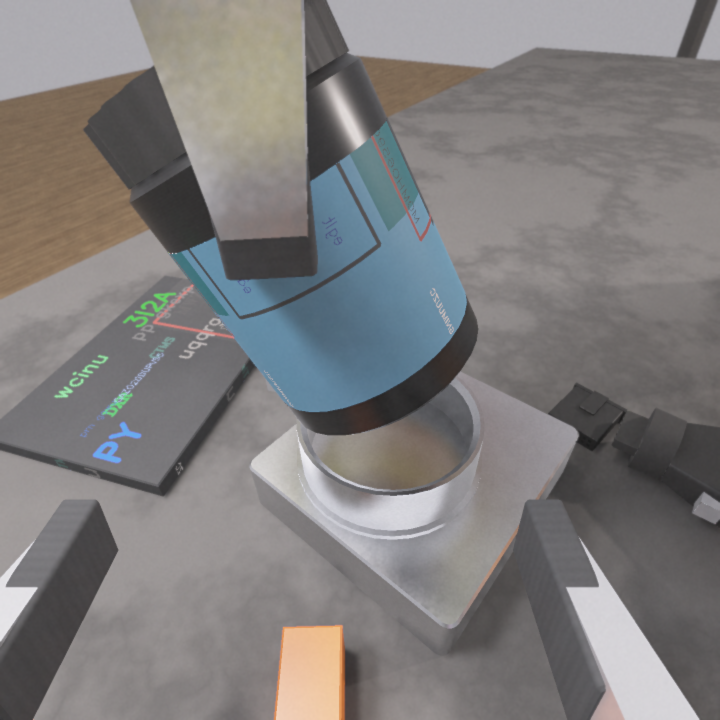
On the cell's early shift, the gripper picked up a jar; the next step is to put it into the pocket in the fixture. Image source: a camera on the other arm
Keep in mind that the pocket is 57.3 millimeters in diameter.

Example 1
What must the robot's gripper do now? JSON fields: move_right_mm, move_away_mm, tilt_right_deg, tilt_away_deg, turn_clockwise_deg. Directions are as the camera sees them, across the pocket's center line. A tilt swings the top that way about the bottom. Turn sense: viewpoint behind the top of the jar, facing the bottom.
{"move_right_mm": 2.1, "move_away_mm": 11.1, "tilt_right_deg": 27, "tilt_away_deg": -7, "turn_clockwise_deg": 0}
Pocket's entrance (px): [389, 414]
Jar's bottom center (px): [383, 364]
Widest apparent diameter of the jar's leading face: 188 px
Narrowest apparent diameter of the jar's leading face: 97 px
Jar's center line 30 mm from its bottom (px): [330, 275]
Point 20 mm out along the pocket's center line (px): [390, 371]
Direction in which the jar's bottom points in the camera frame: [0.47, 0.74, 0.48]
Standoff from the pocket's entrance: 33 mm
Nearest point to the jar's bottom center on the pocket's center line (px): [391, 339]
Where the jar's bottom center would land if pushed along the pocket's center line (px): [382, 439]
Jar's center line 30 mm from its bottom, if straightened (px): [384, 270]
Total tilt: 28 degrees
